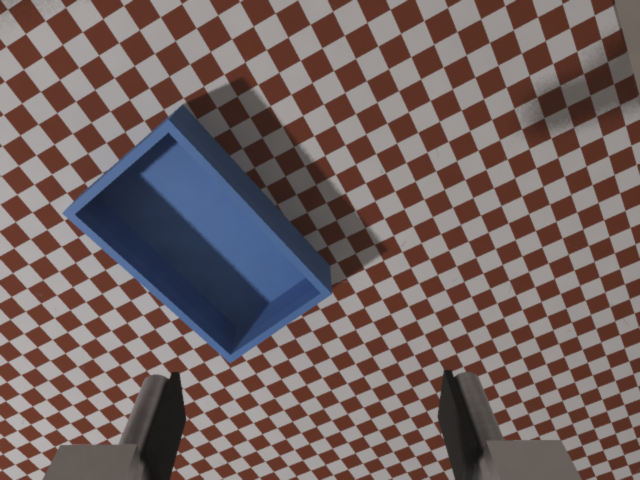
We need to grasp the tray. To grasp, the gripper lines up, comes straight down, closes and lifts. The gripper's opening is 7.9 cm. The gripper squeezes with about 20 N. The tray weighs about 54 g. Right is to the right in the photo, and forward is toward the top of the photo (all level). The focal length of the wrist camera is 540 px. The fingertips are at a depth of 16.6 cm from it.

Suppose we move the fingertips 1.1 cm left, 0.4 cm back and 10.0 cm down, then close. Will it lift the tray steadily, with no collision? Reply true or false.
false

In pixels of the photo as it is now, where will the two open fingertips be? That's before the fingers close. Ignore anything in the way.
[204, 253] and [370, 252]
